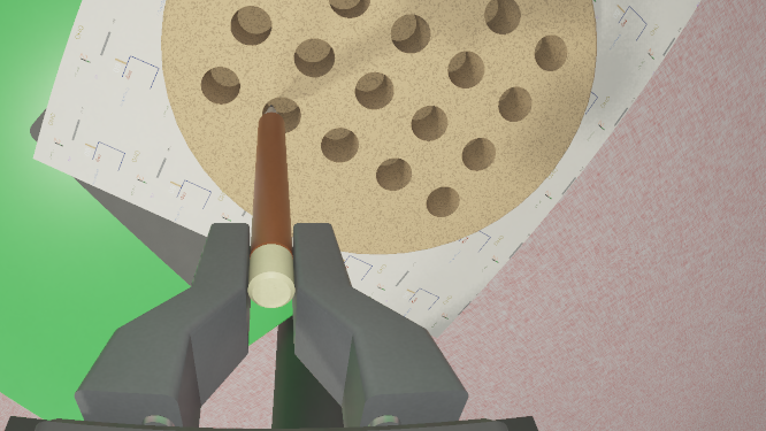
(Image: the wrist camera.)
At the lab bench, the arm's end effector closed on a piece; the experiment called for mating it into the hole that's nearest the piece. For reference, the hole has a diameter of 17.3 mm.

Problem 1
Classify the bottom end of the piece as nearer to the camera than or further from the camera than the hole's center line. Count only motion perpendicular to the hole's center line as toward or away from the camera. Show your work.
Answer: Leading end at (271, 105), hole at (281, 115)
Gap along the axis ≈ 0.2 mm
Pushed straight in, it lands at (271, 105)
Its miss has a component of 8.5 px nearer to the camera
Scale that way ≈ 2.13 px/mm
Offset = 8.5 / 2.13 = 4.0 mm
So: nearer
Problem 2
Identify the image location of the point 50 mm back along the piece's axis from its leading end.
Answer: (271, 151)
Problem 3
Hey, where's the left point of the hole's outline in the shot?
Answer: (262, 113)
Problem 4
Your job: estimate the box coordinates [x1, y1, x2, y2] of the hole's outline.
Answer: [262, 97, 301, 133]
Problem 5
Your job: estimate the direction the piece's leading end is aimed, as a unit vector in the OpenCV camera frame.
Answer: [0.00, -0.57, 0.82]
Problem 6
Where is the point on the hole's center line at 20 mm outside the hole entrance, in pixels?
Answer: (280, 131)
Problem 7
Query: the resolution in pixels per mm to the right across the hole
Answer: 2.3
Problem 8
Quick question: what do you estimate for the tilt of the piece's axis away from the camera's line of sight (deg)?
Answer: 19°
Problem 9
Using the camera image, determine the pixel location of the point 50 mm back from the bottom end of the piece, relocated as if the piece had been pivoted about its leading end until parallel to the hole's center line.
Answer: (264, 150)
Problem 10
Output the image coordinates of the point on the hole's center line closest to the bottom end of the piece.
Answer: (281, 115)
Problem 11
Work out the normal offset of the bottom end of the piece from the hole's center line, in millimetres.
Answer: 6.3 mm
